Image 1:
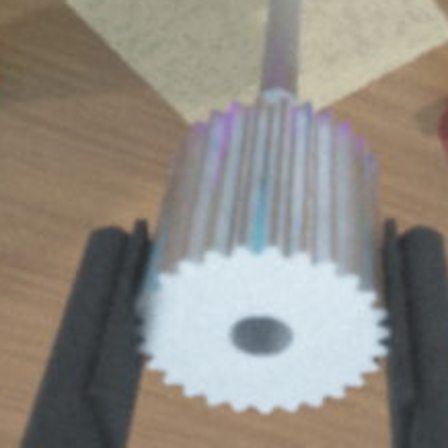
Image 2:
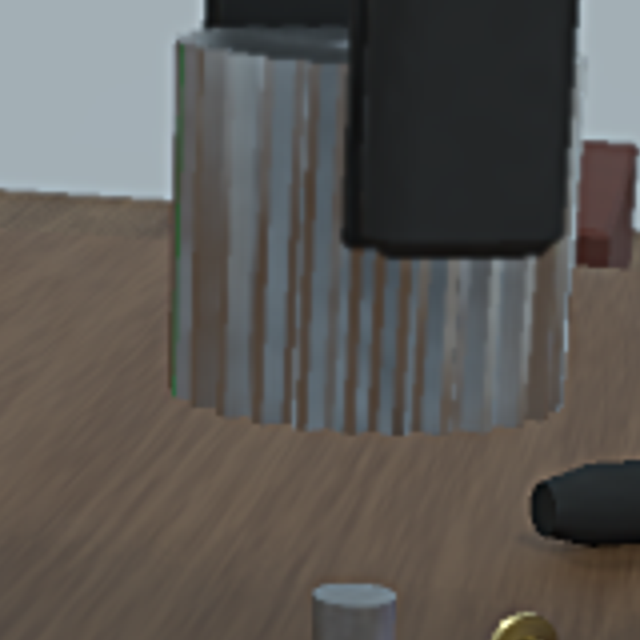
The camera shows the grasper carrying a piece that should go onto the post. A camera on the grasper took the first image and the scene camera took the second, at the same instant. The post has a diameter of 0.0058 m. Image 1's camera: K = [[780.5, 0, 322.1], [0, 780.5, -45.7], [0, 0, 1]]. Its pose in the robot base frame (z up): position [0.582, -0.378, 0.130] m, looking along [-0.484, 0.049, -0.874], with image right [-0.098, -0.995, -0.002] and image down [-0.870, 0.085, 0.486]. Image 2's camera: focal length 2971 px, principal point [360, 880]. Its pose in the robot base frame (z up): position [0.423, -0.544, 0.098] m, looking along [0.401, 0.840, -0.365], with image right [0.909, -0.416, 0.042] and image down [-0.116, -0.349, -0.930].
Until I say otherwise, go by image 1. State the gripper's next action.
It's lined up and straight, so guide it straight on.
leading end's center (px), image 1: [274, 177]
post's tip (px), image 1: [277, 105]
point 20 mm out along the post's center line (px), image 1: [268, 211]
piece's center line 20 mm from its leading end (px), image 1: [263, 313]
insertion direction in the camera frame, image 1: [0.00, -0.49, 0.87]
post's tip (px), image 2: [354, 594]
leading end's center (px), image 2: [365, 392]
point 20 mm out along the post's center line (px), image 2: [367, 306]
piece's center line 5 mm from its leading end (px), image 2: [368, 318]
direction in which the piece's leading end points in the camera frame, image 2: [-0.05, 0.93, 0.36]
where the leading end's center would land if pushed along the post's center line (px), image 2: [356, 596]
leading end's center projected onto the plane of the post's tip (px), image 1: [279, 105]
